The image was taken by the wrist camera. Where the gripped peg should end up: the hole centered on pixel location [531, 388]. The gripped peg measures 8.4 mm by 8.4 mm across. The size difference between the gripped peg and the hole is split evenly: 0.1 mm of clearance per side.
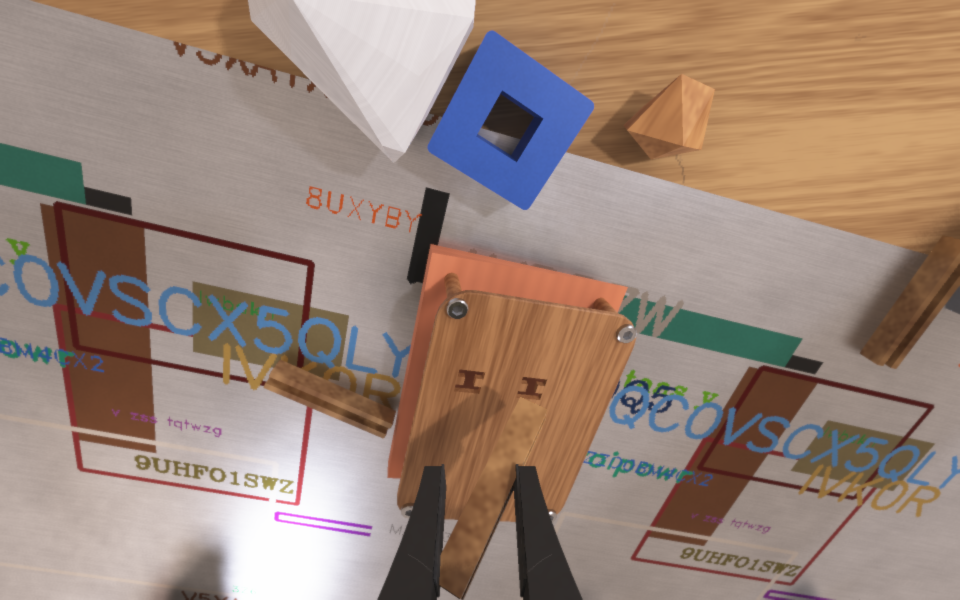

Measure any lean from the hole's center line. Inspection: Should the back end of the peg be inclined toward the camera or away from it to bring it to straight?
The back end should be inclined 18° toward the camera.

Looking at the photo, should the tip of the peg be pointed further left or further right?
It should be pointed further left.

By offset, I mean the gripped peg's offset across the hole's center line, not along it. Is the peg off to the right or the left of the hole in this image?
The left

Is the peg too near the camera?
Yes

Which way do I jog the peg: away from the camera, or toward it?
away

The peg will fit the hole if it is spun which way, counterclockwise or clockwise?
clockwise

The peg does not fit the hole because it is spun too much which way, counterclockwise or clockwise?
counterclockwise
